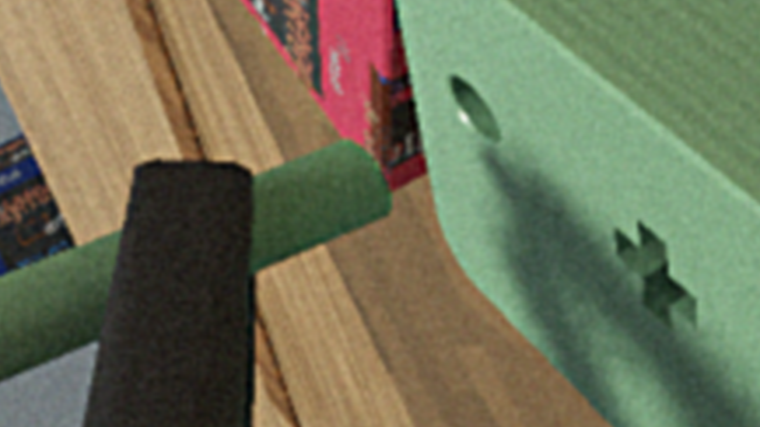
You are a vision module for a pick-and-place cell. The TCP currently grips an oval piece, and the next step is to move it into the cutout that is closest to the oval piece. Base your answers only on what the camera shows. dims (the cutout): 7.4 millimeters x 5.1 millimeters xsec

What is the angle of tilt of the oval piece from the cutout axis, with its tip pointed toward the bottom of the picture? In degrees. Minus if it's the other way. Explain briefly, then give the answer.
Tip at (371, 175)
20 mm back along its center line: (137, 272)
If it were straight, that would be at (140, 299)
The difference has a component of 24.8 px toward the top of the picture
At about 13.81 px/mm, that's 24.8 / 13.81 = 1.8 mm
Its rear end leans asin(1.8 / 20) = 5° that way, so its tip points toward the bottom of the picture
So: +5
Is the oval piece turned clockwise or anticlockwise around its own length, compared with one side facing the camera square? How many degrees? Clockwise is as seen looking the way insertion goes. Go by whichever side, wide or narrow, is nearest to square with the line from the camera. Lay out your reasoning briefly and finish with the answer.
Across its tip, its midline runs from (351, 145) to (392, 205)
Square to the camera, that would run from (356, 138) to (386, 211)
So it's rolled about 26° anticlockwise
So: Anticlockwise, 26 degrees
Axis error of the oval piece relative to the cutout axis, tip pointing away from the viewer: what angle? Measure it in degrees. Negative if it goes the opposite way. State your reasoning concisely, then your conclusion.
If it were straight, the oval piece would be seen about 74° from end-on
It's seen about 65° from end-on
Its rear end leans 74 - 65 = 9° toward the viewer, so its tip points away from the viewer
So: +9
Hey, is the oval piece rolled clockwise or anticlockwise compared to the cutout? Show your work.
Across its tip, its midline runs from (351, 145) to (392, 205)
Matched to the cutout, that would run from (350, 155) to (393, 195)
So it's rolled about 21° clockwise
So: Clockwise
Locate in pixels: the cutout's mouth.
(473, 110)
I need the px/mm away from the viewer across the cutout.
4.4
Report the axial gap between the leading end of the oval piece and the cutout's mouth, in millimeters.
10.1 mm
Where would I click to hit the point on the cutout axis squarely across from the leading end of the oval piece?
(364, 168)
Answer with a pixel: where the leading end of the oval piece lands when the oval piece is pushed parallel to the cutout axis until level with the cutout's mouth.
(480, 116)
